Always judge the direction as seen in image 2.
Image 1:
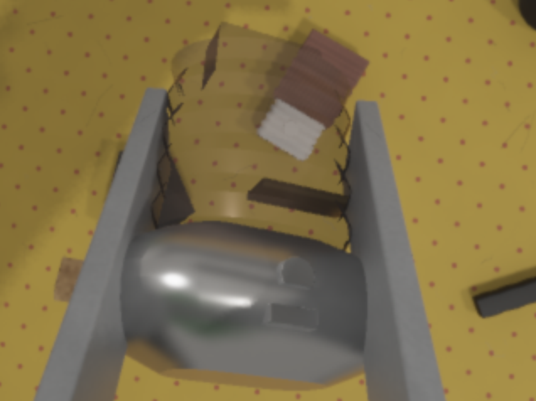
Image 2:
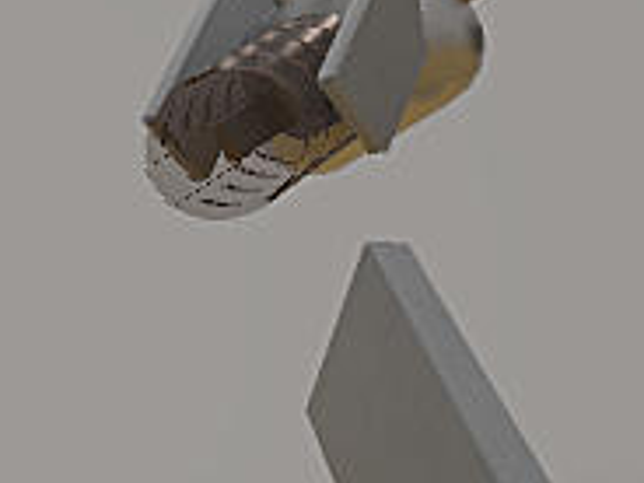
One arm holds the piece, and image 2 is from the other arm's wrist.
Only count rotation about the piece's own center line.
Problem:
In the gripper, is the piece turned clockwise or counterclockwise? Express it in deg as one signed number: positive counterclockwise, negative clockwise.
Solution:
21

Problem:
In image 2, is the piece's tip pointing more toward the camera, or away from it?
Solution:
toward

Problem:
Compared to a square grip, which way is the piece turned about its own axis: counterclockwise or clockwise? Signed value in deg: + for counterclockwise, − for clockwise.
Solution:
21
